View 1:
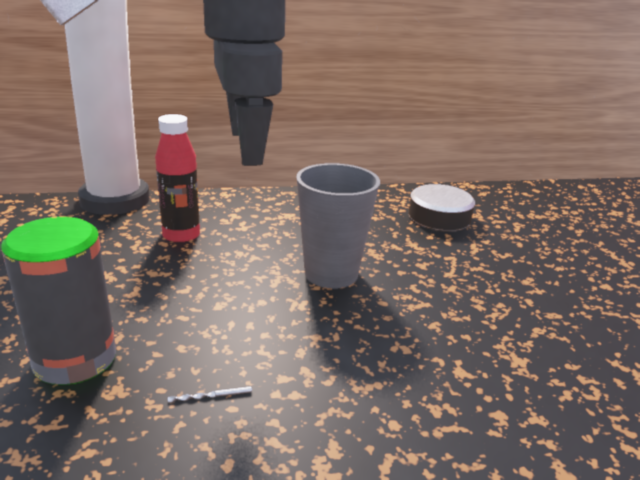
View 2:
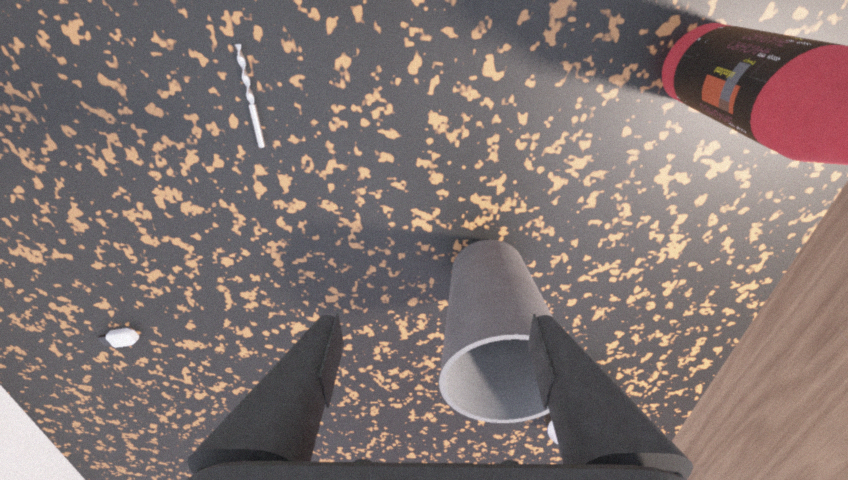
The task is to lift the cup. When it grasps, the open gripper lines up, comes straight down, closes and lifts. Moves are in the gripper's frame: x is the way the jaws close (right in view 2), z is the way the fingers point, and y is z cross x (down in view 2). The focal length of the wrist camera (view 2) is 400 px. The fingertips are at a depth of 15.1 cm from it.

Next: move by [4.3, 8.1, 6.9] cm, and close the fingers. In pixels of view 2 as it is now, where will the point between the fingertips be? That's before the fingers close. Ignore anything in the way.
[503, 338]

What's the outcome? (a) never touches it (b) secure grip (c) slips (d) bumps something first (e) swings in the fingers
d

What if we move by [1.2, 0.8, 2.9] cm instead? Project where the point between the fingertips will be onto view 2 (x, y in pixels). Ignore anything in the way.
[462, 293]

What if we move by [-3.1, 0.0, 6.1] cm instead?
[373, 240]
